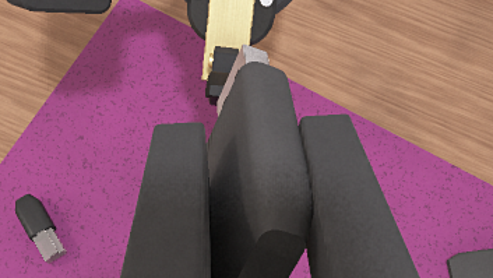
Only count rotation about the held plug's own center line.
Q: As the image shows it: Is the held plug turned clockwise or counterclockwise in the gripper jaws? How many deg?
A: 25° clockwise
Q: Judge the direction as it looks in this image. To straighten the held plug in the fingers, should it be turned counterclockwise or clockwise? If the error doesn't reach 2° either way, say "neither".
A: counterclockwise
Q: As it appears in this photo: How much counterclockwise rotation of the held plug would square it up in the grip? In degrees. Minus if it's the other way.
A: 25
